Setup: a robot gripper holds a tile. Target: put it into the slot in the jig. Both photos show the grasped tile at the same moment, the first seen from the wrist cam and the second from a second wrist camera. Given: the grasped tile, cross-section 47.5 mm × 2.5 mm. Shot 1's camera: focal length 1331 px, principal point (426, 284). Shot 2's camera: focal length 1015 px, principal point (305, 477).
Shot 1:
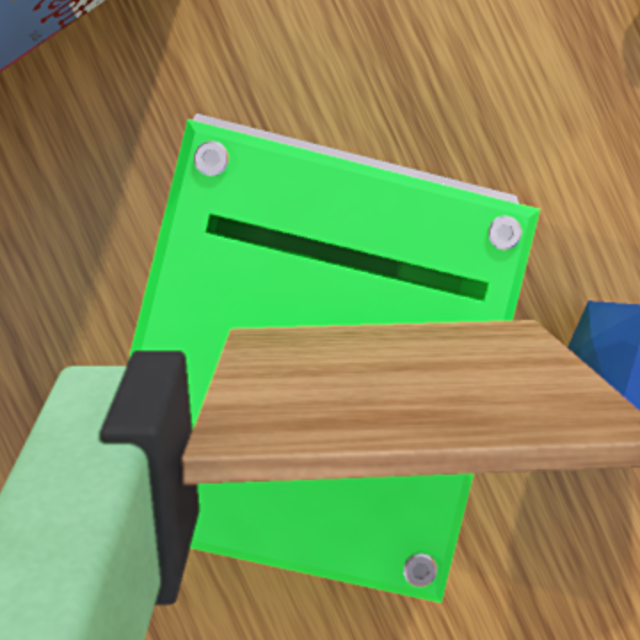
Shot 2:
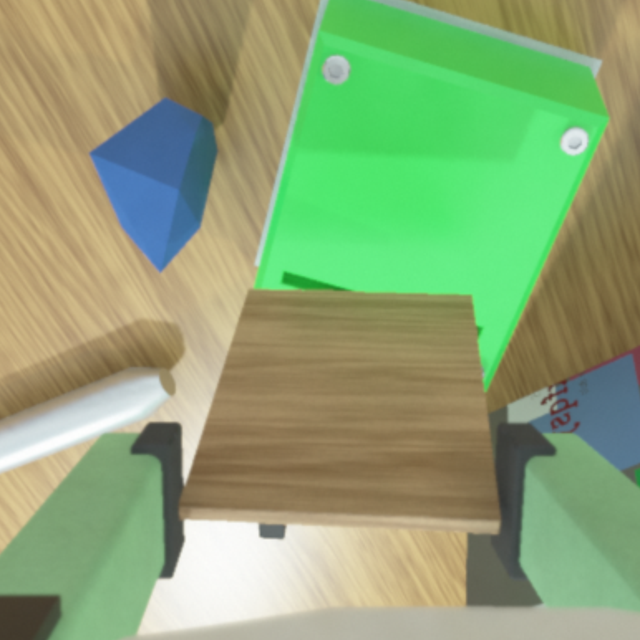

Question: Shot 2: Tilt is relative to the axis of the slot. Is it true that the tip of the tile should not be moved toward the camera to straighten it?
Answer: No

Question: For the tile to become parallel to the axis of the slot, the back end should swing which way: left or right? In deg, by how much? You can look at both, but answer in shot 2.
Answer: 0.8° left

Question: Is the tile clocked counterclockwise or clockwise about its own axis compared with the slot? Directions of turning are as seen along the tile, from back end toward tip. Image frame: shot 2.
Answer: Counterclockwise

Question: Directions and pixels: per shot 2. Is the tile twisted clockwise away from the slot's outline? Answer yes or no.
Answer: No

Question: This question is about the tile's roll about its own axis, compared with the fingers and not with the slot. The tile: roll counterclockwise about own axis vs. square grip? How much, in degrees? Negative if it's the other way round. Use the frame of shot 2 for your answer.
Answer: 0.8

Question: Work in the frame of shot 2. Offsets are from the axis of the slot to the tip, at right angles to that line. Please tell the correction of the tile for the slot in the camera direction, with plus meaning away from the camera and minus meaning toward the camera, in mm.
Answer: +10.8 mm

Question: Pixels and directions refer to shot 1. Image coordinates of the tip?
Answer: (384, 332)

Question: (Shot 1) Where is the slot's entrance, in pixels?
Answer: (348, 258)

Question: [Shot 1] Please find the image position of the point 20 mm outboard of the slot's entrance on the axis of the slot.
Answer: (355, 261)

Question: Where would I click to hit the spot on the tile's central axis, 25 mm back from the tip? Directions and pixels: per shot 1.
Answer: (394, 360)

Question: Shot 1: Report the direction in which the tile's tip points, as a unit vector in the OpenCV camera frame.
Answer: [-0.09, -0.12, 0.99]

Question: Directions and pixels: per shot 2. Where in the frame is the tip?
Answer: (359, 296)

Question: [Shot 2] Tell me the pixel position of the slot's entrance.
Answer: (382, 305)

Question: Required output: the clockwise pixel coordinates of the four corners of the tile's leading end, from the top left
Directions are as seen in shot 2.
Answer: (248, 288), (472, 293), (471, 304), (249, 298)

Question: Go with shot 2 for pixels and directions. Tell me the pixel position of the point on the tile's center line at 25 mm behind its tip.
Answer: (354, 349)

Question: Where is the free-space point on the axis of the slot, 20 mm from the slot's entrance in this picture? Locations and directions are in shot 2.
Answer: (378, 350)

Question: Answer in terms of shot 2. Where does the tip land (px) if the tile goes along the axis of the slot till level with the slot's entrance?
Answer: (364, 260)

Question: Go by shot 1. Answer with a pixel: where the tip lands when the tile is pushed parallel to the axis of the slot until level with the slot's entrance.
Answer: (376, 324)

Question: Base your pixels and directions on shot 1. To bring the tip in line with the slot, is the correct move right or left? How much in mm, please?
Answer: 4.7 mm left

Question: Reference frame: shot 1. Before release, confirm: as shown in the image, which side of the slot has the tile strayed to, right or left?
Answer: Right
